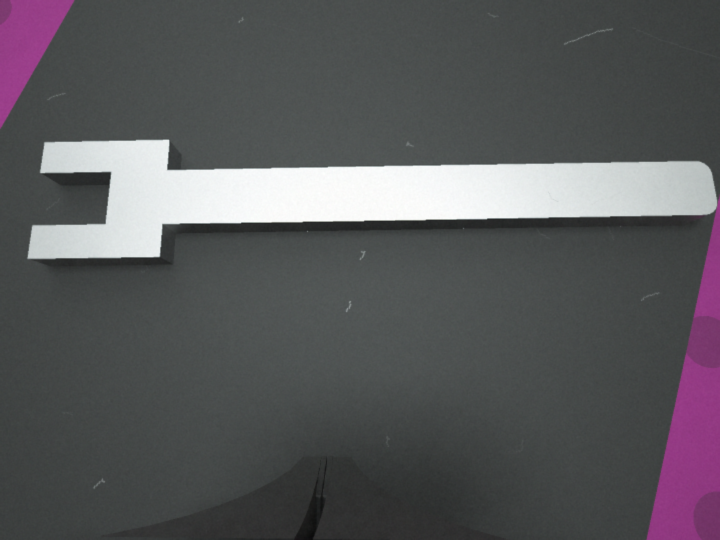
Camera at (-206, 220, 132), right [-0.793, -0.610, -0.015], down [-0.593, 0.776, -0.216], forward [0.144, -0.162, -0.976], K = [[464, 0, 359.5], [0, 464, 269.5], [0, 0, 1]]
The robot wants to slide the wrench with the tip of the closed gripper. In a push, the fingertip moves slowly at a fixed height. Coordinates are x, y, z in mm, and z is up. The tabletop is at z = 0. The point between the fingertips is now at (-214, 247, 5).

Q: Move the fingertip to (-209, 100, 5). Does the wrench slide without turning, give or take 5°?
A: No.

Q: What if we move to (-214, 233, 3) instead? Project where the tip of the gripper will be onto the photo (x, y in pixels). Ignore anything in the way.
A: (361, 430)

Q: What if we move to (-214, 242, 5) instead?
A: (339, 461)

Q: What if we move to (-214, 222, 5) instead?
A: (386, 396)
